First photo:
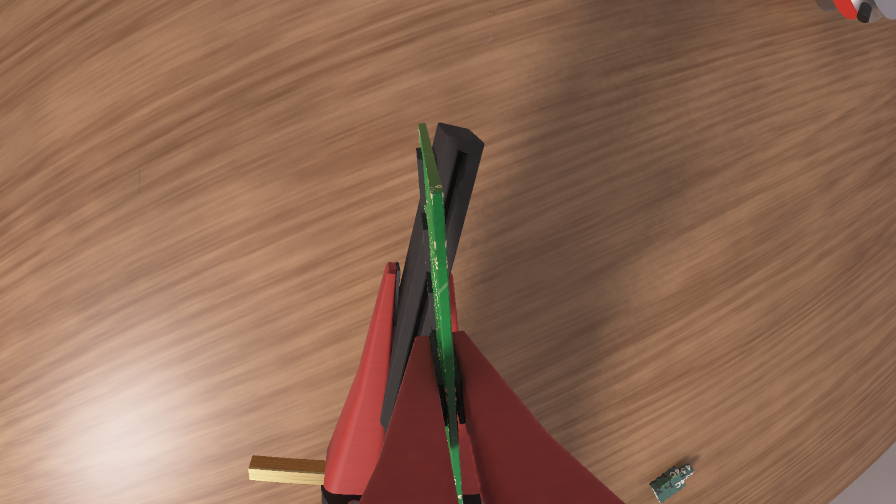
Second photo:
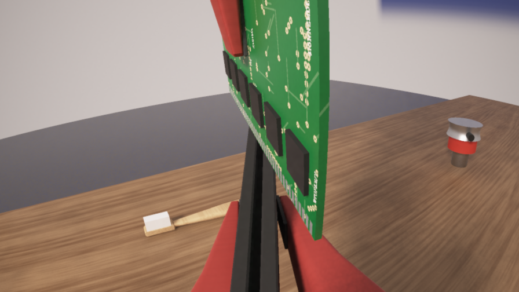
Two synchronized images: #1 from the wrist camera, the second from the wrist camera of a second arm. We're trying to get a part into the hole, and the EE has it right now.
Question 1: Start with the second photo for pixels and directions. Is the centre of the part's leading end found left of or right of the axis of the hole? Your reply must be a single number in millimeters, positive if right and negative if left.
1.1
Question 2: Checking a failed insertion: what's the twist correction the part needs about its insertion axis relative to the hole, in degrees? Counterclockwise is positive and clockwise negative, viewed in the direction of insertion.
-17°
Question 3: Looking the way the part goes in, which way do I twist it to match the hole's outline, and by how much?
Clockwise, 17°
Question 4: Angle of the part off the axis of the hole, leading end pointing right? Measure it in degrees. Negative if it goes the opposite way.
1
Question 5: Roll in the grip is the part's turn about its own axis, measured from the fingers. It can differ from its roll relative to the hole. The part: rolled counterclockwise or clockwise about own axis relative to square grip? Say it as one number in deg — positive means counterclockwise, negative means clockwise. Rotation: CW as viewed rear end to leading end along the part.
-1
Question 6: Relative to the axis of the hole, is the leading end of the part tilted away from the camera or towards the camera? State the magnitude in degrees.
away, 4°
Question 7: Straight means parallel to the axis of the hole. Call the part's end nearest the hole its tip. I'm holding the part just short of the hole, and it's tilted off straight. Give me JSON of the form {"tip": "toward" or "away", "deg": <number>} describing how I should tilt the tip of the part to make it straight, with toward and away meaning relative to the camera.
{"tip": "toward", "deg": 4}
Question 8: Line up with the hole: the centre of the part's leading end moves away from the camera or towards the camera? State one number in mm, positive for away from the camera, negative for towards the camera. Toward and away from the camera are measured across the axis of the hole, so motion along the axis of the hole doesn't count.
-8.2
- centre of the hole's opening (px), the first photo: (423,308)
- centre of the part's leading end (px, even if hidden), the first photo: (434,294)
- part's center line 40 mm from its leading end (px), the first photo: (449,401)
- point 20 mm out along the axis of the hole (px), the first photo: (429,348)
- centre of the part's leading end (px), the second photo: (258,138)
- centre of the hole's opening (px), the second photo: (258,173)
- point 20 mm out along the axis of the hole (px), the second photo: (252,112)
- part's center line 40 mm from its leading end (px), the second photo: (244,7)
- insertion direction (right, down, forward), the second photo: [0.08, 0.87, 0.49]
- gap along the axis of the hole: 7.6 mm
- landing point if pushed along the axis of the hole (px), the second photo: (260,159)
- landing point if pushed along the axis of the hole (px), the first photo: (432,281)
